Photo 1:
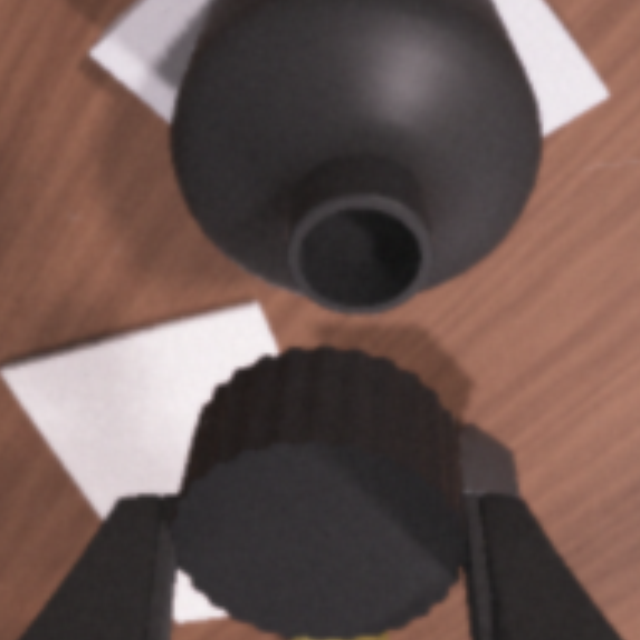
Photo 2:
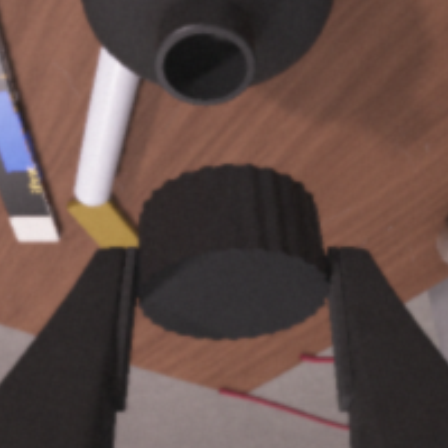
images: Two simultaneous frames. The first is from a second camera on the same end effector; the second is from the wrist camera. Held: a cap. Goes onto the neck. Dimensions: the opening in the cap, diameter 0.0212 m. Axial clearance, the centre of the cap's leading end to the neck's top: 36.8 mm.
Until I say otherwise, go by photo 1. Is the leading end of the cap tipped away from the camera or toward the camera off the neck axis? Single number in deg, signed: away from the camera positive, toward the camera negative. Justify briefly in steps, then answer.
Leading end at [325, 454]
10 mm back along its center line: [319, 526]
If it were straight, that would be at [324, 531]
The difference has a component of 5.5 px toward the camera
At about 6.73 px/mm, that's 5.5 / 6.73 = 0.8 mm
Its rear end leans asin(0.8 / 10) = 5° that way, so its leading end points away from the camera
Final answer: 5
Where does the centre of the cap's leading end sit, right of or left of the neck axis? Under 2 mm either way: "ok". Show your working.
Leading end at [325, 454], neck at [360, 259]
Gap along the axis ≈ 36.8 mm
Pushed straight on, it lands at [329, 249]
Its miss has a component of 30.6 px left
Scale that way ≈ 7.73 px/mm
Offset = 30.6 / 7.73 = 4.0 mm
Final answer: Left
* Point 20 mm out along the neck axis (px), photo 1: [362, 357]
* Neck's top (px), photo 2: [204, 68]
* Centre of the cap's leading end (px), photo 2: [228, 221]
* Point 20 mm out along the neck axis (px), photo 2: [203, 138]
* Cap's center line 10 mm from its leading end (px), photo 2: [232, 279]
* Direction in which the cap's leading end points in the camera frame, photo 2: [-0.06, -0.86, 0.50]
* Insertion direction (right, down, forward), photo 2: [-0.02, -0.82, 0.57]
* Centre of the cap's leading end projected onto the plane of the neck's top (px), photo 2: [226, 74]
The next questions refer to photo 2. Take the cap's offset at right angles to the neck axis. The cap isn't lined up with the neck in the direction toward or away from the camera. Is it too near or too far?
Too far
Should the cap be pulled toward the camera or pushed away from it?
pulled
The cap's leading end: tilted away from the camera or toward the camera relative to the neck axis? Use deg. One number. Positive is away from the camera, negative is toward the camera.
-5
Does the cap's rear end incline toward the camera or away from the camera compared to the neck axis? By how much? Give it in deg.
5° away
